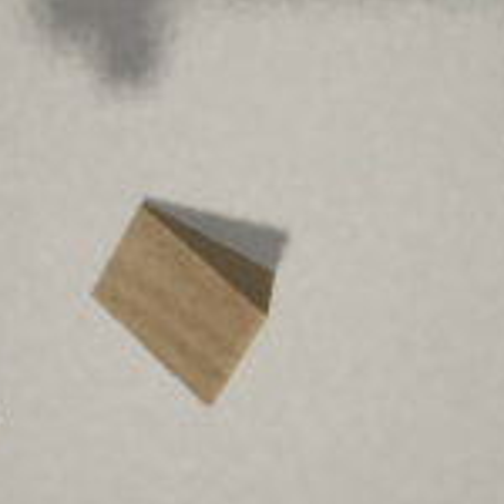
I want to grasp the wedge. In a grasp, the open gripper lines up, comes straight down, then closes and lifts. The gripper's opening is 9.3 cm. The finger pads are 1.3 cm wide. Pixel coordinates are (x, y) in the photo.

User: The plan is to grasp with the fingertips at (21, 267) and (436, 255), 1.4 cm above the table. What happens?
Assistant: It slips out of the fingers as they lift.
